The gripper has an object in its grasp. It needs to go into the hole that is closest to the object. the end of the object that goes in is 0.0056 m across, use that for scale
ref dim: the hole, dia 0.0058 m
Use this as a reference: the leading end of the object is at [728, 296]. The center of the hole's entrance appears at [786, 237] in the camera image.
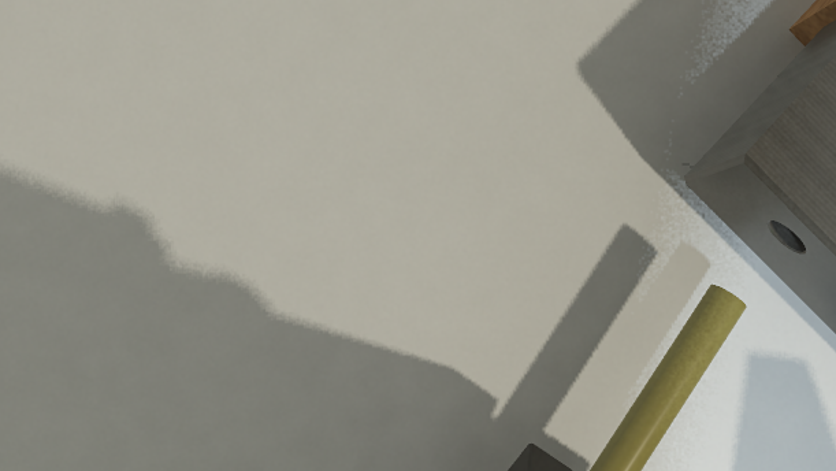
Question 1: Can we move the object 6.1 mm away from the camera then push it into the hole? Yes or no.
No. That move goes the wrong way. Swing the object's back end 8.9° left and 3.0° toward the camera, pivoting on its tip. Move the object 6.1 mm toward the camera. Then push it straight in.
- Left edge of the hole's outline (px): [769, 222]
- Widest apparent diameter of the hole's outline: 45 px
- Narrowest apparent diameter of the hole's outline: 15 px
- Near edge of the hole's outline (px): [791, 231]
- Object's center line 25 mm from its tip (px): [626, 453]
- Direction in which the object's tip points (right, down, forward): [0.56, -0.82, 0.11]
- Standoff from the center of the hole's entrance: 9.3 mm
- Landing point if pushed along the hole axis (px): [773, 246]
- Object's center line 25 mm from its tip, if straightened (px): [603, 434]
